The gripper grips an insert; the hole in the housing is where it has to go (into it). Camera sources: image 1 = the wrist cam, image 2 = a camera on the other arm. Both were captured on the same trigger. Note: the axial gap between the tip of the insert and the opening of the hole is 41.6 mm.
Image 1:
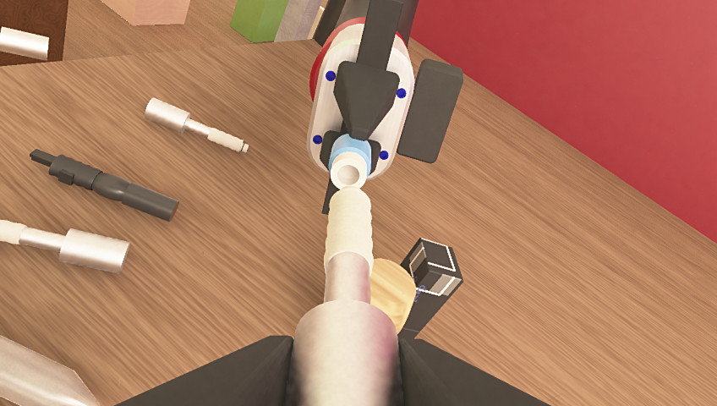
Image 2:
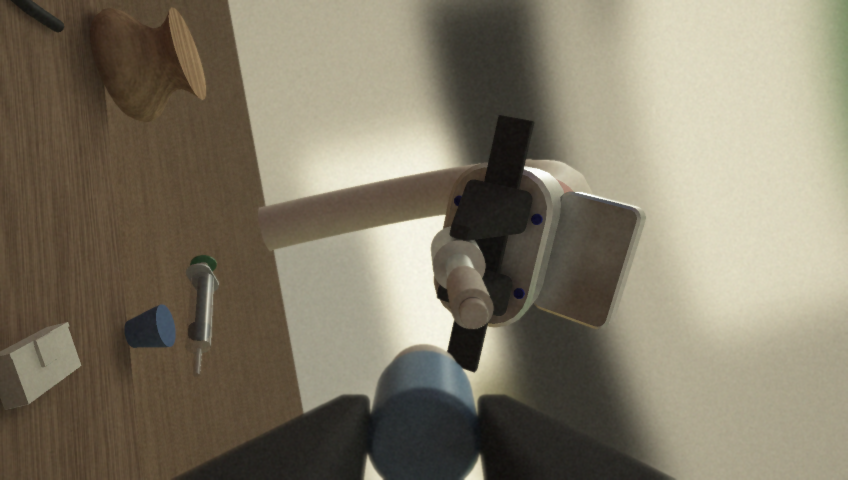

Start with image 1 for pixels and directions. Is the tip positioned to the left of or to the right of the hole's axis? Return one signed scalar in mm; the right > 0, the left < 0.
+1.5
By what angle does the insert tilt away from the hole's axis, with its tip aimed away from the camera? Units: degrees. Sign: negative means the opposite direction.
-1
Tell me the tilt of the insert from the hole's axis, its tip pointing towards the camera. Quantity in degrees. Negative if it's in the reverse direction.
+1
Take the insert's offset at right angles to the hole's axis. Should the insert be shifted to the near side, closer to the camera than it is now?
No
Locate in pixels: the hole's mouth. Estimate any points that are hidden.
[348, 175]
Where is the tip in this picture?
[350, 196]
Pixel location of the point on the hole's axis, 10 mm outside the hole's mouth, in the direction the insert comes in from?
[346, 187]
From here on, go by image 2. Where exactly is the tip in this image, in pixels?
[474, 315]
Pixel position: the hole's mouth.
[423, 379]
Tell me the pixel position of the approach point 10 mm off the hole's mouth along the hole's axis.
[423, 359]
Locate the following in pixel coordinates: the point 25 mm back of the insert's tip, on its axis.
[466, 289]
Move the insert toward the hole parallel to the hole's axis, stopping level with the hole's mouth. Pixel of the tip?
[494, 378]
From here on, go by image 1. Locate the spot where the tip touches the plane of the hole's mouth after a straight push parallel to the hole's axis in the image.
[356, 143]
